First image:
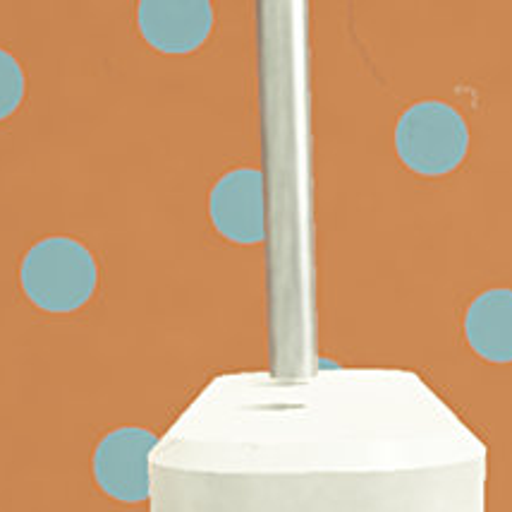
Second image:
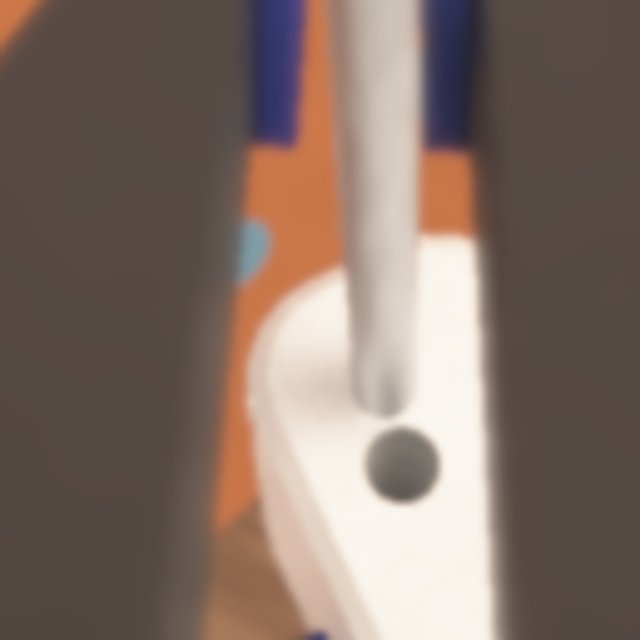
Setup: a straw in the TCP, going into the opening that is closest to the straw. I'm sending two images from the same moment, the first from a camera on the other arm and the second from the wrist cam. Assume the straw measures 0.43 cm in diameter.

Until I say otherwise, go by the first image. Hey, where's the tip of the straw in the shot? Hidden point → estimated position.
[293, 376]

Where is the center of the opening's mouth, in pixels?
[278, 384]

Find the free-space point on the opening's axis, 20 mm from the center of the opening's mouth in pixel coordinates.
[273, 123]

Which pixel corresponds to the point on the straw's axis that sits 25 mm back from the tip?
[283, 60]

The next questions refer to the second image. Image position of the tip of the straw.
[385, 386]

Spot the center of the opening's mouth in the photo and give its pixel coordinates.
[402, 465]

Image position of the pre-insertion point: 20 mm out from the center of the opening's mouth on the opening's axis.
[406, 363]

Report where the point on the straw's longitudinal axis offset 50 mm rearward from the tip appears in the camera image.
[374, 59]

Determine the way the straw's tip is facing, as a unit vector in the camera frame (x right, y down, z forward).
[0.04, 0.51, 0.86]

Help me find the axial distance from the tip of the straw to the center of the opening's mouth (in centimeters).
0.02 cm

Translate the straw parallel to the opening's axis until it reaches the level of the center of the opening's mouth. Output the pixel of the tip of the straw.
[385, 387]

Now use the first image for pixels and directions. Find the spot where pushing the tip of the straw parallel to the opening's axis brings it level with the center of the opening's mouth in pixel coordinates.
[293, 378]

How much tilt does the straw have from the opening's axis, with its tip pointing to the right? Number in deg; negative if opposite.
0.9

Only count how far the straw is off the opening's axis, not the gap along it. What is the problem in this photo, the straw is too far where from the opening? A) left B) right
B

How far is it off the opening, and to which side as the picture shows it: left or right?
1.3 mm to the right

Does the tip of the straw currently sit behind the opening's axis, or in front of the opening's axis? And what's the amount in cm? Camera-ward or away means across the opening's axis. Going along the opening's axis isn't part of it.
Behind, 0.49 cm

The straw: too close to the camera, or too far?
Too far

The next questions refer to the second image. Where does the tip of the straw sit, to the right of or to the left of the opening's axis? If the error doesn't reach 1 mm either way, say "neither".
Left
